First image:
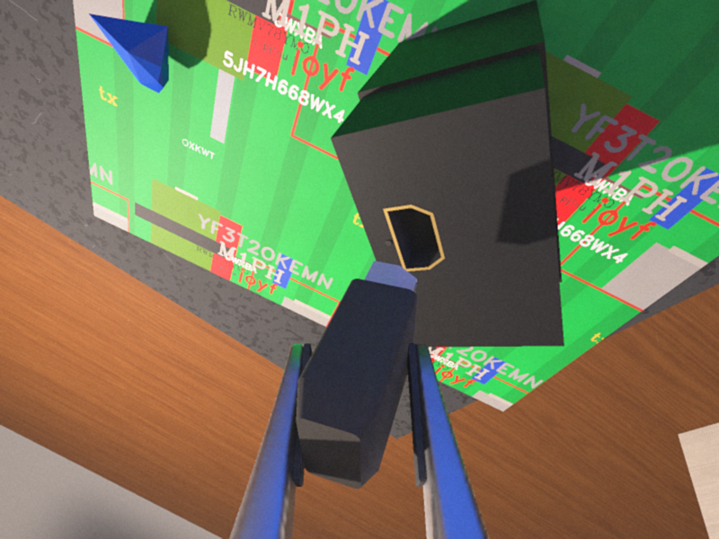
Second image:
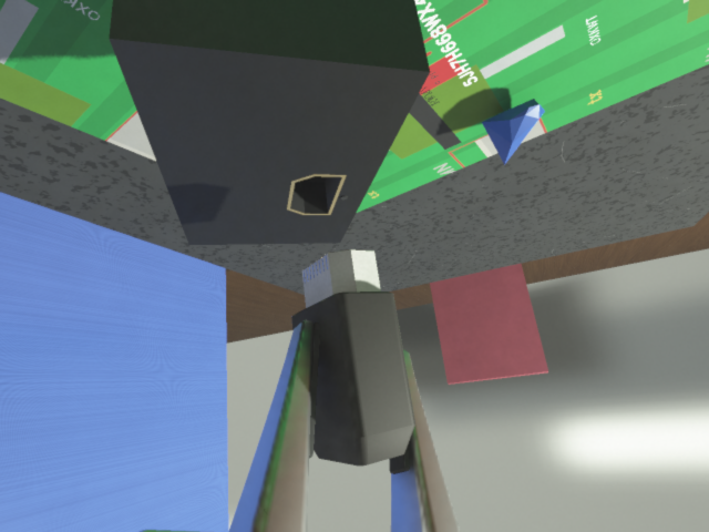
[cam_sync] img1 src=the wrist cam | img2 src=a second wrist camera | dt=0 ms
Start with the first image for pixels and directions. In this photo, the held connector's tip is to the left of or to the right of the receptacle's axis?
Left
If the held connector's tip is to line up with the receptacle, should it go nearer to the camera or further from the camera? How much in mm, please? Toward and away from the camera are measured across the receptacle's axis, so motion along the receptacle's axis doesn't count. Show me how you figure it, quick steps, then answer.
The first image: tip at (394, 295), receptacle at (416, 239)
The second image: tip at (333, 262), receptacle at (313, 196)
Let g be the gap along the axis, d the offset away from the first image's camera, and s the offset to the right in the first image
s ≈ -1.3 mm
In the first image it looks 16.3 mm out along the axis: 0.6 g + 0.8 d + 0.01 s = 16.3
In the second image it looks 17.7 mm out along the axis: 0.88 g - 0.37 d - 0.3 s = 17.7
Solving: g = 21.5 mm, d = 4.3 mm
So: 4.3 mm nearer
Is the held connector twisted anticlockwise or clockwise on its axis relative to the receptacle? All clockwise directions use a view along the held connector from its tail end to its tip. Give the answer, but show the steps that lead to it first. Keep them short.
Across its tip, its midline runs from (373, 290) to (415, 299)
Matched to the receptacle, that would run from (374, 295) to (414, 294)
So it's rolled about 18° clockwise
So: Clockwise
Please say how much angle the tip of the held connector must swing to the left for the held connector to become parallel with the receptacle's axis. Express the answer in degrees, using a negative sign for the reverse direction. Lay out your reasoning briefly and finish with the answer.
Tip at (394, 295)
30 mm back along its center line: (359, 382)
If it were straight, that would be at (365, 385)
The difference has a component of 7.1 px to the left
At about 4.52 px/mm, that's 7.1 / 4.52 = 1.6 mm
Its tail end leans asin(1.6 / 30) = 3° that way, so its tip points to the right
So: 3
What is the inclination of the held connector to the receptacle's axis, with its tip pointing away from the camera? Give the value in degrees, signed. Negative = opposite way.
1
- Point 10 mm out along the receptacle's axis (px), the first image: (410, 259)
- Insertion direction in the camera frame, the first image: [0.27, -0.63, 0.73]
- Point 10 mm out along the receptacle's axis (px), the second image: (316, 228)
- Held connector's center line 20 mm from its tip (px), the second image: (343, 337)
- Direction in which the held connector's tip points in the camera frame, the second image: [-0.14, -0.95, 0.27]
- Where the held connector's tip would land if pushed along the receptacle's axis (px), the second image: (326, 191)
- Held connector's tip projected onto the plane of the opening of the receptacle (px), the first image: (408, 248)
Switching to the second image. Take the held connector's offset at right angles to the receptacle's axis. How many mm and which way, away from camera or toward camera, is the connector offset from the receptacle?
2.5 mm toward the camera.
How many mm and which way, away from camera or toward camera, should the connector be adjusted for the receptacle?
2.5 mm away from the camera.
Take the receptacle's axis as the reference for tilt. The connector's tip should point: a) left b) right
b
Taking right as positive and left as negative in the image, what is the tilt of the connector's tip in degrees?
-2°
